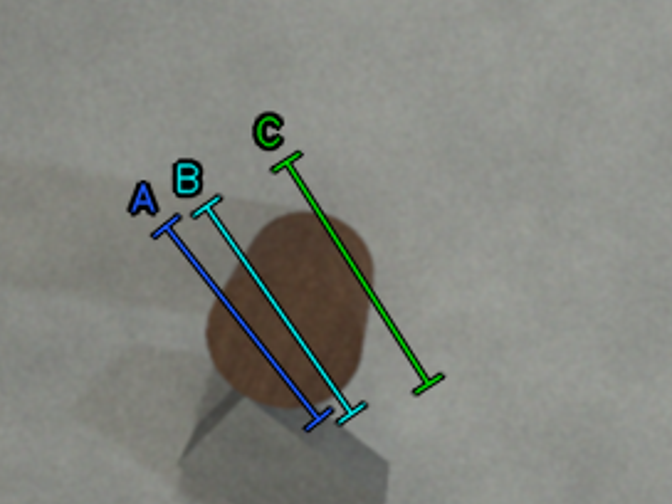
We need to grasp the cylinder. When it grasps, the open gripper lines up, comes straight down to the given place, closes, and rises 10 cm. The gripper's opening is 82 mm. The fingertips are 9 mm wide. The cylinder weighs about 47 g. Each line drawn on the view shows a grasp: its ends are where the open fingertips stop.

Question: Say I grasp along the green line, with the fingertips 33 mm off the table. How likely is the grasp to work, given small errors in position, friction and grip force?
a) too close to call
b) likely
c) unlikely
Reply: c
